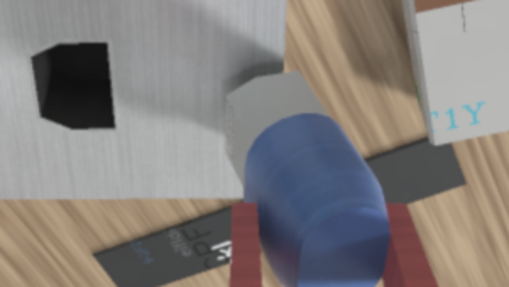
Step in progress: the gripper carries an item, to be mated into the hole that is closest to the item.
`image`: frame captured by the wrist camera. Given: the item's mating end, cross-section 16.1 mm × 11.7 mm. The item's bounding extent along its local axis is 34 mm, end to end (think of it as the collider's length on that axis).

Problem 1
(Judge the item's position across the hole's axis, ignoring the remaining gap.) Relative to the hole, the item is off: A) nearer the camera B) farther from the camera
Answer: B
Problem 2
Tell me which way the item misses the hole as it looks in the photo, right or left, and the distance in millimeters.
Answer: Right, 29.9 millimeters
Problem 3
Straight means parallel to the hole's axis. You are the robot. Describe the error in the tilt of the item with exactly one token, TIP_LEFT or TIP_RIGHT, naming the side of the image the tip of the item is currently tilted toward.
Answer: TIP_LEFT
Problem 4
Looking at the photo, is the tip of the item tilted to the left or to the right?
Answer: To the left.
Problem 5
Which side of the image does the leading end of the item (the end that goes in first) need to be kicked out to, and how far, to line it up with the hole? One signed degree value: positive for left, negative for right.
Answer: -17°
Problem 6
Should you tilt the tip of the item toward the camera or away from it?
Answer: toward
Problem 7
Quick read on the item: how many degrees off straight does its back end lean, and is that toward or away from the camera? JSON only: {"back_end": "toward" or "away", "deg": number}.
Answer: {"back_end": "toward", "deg": 2}
